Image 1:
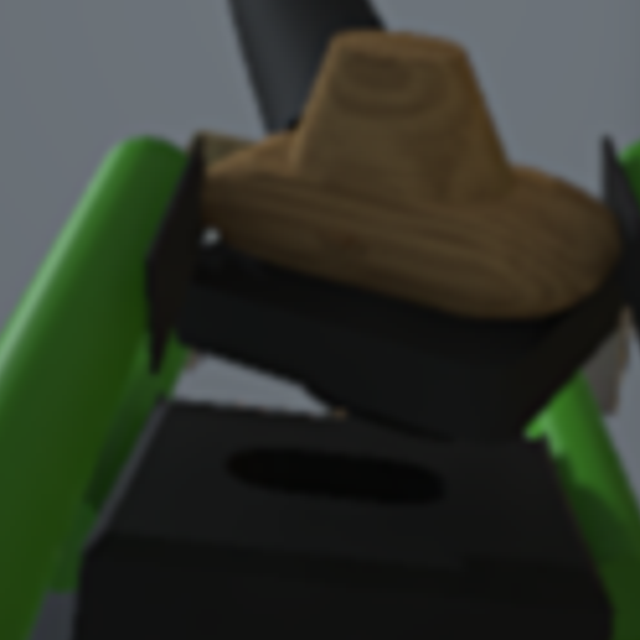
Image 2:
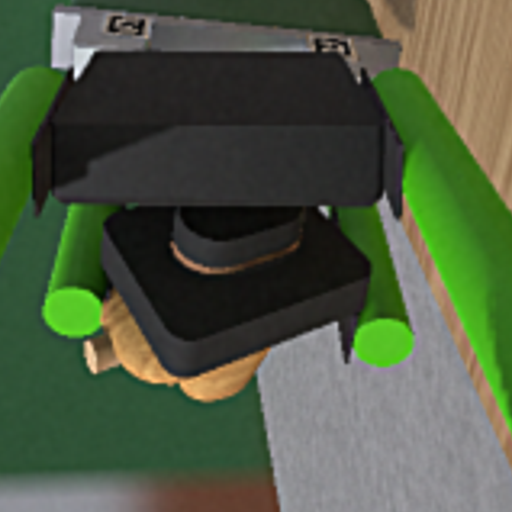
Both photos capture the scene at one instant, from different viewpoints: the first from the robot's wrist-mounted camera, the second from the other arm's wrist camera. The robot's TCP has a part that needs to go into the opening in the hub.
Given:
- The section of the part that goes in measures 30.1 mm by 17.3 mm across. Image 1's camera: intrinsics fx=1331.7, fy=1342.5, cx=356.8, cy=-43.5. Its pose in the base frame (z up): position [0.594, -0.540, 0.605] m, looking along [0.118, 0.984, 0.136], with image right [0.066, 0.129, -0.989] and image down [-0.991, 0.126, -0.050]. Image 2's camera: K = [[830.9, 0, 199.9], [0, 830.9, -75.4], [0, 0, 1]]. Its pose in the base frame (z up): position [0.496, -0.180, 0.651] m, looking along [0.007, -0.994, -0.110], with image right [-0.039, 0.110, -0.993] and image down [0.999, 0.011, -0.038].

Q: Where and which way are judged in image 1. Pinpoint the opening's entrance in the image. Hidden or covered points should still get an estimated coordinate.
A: [337, 474]
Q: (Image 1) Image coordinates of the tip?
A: [400, 393]
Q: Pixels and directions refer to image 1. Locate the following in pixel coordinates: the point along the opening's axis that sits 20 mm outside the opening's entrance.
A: [352, 322]
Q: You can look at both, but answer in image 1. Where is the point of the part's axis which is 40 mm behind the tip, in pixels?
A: [399, 106]
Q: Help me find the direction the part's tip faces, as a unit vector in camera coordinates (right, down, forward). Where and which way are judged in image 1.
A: [0.01, 0.98, 0.21]
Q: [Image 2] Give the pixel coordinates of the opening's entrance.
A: [207, 155]
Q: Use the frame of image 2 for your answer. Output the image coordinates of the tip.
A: [241, 207]
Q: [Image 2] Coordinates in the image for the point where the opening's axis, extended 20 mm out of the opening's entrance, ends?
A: [207, 244]
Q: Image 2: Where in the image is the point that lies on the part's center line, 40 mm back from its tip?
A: [220, 349]
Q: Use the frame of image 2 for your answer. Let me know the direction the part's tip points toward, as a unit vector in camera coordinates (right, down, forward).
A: [0.10, -0.94, -0.33]
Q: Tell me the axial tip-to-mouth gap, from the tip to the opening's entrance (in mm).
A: 11 mm
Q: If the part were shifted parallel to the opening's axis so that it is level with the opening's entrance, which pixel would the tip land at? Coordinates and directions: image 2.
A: [242, 156]
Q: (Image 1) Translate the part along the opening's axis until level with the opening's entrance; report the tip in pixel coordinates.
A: [392, 478]
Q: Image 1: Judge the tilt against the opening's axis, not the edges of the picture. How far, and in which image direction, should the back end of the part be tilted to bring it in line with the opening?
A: 6° to the right
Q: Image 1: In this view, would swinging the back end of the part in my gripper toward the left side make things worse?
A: Yes
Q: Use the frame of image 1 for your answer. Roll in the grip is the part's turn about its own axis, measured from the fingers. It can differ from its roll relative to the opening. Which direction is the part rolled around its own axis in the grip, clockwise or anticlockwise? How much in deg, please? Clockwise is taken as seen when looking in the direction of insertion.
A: Clockwise, 30 degrees
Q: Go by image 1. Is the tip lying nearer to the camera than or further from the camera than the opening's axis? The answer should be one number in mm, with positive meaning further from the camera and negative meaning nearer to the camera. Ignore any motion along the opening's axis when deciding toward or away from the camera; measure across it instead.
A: 1
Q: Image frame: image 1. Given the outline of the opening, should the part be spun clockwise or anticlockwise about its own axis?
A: Anticlockwise
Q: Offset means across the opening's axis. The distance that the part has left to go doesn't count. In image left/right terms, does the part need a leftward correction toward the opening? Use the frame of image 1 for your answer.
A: Yes
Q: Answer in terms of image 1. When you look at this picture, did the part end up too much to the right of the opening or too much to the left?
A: right
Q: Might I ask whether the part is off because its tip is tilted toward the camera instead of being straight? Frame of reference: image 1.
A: No
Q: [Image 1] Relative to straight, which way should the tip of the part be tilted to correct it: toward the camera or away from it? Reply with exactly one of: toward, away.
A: toward
